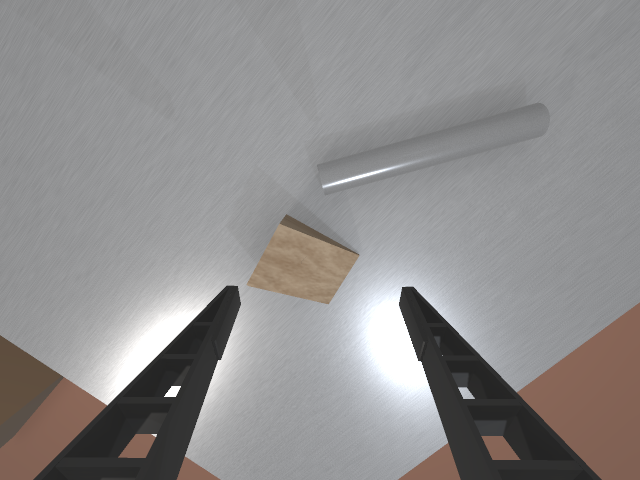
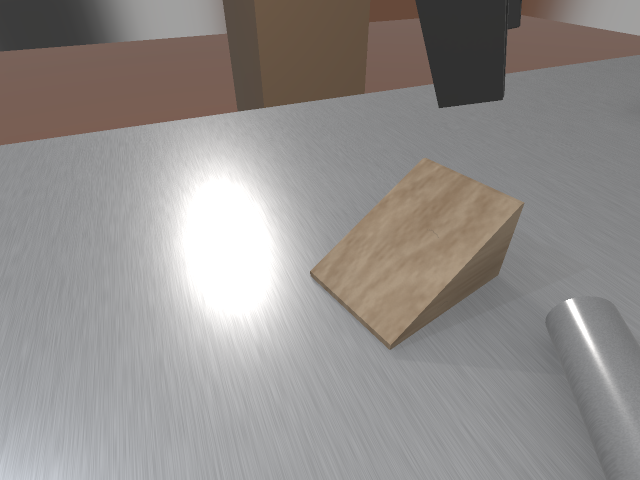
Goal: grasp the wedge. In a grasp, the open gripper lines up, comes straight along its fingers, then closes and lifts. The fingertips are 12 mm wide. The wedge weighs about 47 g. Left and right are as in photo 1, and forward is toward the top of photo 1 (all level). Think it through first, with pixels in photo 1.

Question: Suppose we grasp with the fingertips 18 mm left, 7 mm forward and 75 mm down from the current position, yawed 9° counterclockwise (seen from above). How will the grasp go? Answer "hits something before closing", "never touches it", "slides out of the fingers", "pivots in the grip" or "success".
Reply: Open fingertips: (243, 250) and (348, 235)
Their height above the table: 23 mm
Way in: clear.
The fingers overlap it by 18 mm from their tips.
They meet a corner or a slope.
That's too steep for friction to hold.
Answer: slides out of the fingers
